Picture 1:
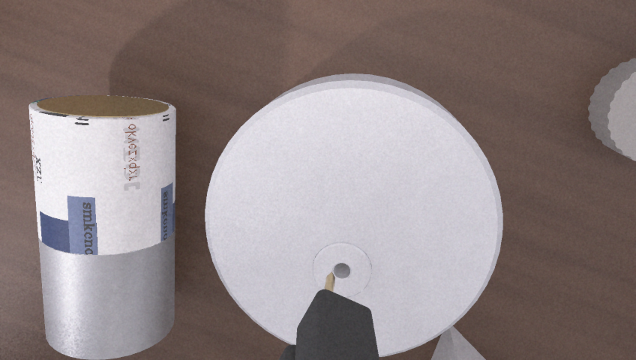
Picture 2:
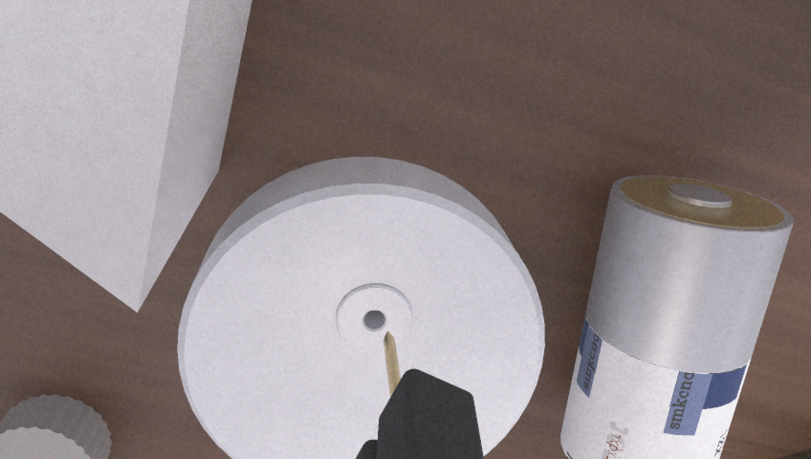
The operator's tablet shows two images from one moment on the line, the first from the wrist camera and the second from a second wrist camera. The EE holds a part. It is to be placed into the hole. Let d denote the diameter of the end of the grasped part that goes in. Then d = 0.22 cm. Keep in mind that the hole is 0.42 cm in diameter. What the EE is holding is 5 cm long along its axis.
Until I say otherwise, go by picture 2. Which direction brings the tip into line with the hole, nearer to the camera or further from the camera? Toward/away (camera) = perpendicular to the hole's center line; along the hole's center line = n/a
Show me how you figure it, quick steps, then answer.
Picture 2: tip at x=387, y=331, hole at x=374, y=320
Picture 1: tip at x=331, y=272, hole at x=341, y=271
Let g be the gap along the axis, d the offset away from picture 2's camera, and s the offset to the right in picture 2
s ≈ 2.2 mm
In picture 2 it looks 2.3 mm out along the axis: 0.49 g + 0.87 d - 0.02 s = 2.3
In picture 1 it looks 0.5 mm out along the axis: 0.44 g - 0.88 d + 0.16 s = 0.5
Solving: g = 2.7 mm, d = 1.2 mm
Answer: Nearer
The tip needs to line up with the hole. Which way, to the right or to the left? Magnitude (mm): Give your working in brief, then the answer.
Tip at x=387, y=331, hole at x=374, y=320
Gap along the axis ≈ 2.7 mm
Pushed straight in, it lands at x=386, y=324
Its miss has a component of 11.8 px to the right
Scale that way ≈ 5.23 px/mm
Offset = 11.8 / 5.23 = 2.3 mm
Answer: 2.3 mm left
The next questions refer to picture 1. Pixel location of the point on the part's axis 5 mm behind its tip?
x=330, y=281
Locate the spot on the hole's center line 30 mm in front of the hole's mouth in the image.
x=333, y=340
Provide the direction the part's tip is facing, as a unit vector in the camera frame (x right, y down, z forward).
[0.09, -0.28, 0.96]
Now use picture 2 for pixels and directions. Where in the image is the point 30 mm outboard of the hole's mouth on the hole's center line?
x=384, y=419
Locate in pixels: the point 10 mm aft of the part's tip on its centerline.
x=391, y=360
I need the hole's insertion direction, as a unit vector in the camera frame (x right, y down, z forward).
[-0.09, -0.37, 0.93]
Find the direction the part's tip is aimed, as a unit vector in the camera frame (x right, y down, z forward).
[-0.09, -0.37, 0.93]
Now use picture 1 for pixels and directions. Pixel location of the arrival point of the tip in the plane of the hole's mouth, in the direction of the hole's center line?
x=332, y=267
